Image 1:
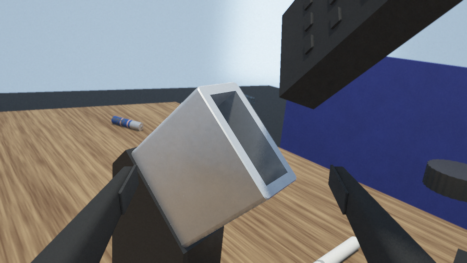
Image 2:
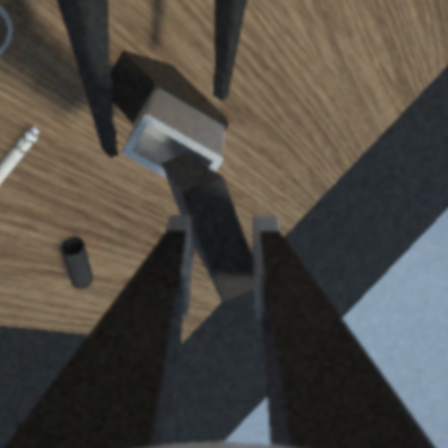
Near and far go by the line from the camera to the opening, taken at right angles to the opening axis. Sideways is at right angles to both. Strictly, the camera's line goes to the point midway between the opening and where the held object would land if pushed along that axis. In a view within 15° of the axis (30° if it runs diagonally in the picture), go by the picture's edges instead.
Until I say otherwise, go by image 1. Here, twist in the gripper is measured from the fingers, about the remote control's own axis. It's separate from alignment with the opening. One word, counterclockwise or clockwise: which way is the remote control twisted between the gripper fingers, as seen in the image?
counterclockwise

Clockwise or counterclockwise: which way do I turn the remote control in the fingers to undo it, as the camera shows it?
clockwise

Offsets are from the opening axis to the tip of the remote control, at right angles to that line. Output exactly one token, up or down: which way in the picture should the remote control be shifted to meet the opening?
down

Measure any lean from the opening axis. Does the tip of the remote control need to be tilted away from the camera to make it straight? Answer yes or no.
no

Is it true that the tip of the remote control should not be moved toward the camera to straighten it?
No

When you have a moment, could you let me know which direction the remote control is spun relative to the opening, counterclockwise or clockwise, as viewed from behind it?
Clockwise
